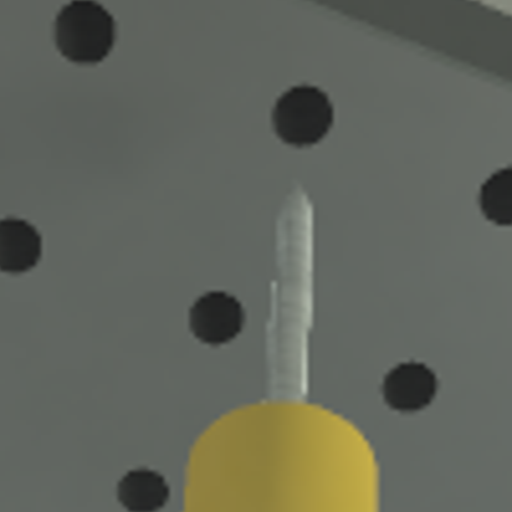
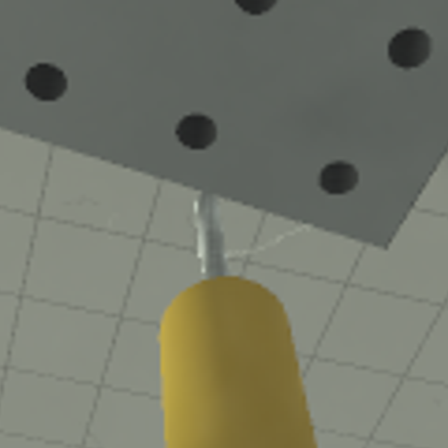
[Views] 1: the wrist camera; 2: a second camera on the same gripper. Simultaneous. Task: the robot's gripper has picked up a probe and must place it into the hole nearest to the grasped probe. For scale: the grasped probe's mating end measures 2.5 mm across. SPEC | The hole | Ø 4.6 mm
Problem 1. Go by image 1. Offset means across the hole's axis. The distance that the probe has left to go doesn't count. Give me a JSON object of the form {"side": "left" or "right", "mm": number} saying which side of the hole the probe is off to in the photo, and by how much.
{"side": "left", "mm": 1.1}

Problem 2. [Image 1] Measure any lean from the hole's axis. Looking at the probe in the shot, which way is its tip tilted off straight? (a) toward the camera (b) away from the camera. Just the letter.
a

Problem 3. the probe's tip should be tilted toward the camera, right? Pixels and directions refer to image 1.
no
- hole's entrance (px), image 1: (302, 116)
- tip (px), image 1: (296, 184)
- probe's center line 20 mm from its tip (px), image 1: (286, 369)
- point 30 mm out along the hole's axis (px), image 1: (328, 287)
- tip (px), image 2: (204, 190)
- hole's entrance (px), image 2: (196, 131)
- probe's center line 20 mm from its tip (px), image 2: (217, 281)
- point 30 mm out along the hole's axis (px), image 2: (191, 313)
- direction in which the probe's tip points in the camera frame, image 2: [-0.04, -0.60, 0.80]
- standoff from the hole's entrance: 11.6 mm
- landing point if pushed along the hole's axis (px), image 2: (205, 126)
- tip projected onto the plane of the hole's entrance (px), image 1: (288, 126)
